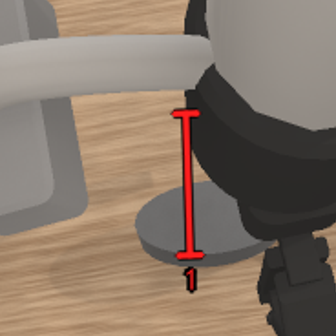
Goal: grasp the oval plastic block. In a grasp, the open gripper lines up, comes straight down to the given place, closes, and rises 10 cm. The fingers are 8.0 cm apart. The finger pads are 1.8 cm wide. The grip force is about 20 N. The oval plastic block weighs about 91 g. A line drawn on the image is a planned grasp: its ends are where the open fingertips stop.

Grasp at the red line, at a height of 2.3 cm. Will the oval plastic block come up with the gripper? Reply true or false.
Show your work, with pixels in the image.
Open fingertips: (185, 113) and (190, 255)
Way in: a finger hits the oval plastic block at (207, 248).
Answer: false
